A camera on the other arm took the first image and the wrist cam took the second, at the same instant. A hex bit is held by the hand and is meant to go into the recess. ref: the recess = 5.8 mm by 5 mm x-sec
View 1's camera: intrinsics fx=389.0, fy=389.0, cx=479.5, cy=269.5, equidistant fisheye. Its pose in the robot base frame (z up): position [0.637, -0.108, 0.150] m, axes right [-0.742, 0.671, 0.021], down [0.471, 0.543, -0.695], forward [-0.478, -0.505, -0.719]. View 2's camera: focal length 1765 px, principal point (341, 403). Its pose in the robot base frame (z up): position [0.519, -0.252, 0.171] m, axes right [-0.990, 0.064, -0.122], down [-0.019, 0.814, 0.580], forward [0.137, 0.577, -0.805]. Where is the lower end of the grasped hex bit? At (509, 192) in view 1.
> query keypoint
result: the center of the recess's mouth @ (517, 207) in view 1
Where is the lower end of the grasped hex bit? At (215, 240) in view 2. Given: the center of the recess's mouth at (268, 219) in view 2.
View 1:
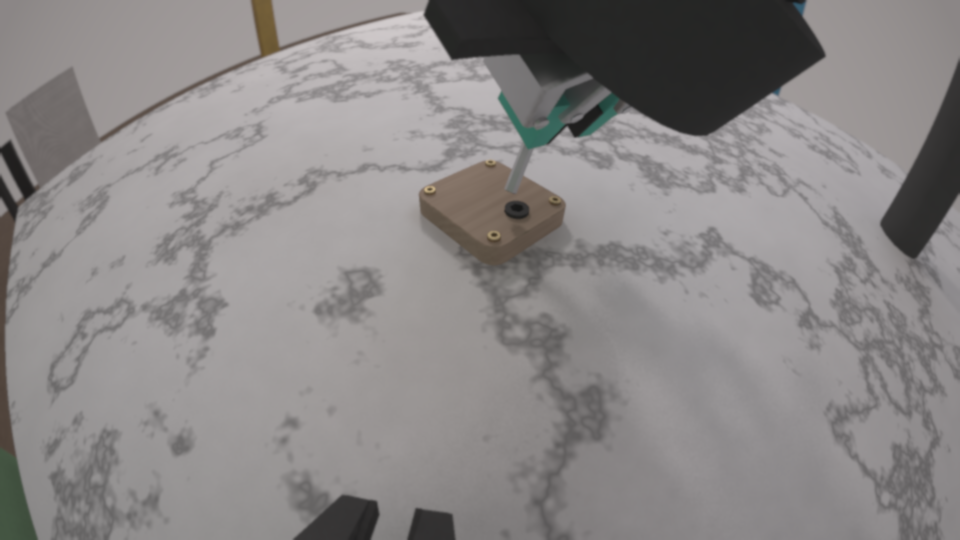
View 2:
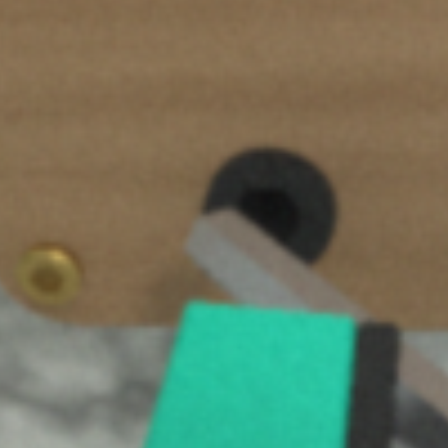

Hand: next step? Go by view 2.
Tilt the hex bit's rear end 28° to the left and 21° further from the camera, pivoting on its leading end. Shift the hex bit 3 mm to the right and 1 mm further from the camera. Then slide it straight in.
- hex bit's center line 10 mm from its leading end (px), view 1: (519, 167)
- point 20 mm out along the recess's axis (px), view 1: (521, 164)
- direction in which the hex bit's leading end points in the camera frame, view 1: [-0.35, 0.90, 0.26]
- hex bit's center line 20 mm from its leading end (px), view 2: (343, 344)
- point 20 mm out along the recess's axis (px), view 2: (220, 372)
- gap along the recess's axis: 7 mm
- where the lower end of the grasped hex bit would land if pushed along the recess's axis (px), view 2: (233, 190)
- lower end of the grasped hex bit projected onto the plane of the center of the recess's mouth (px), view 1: (508, 207)

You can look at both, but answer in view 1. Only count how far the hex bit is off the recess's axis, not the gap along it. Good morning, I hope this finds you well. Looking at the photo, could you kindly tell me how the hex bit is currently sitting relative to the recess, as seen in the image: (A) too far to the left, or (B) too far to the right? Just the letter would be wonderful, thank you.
A
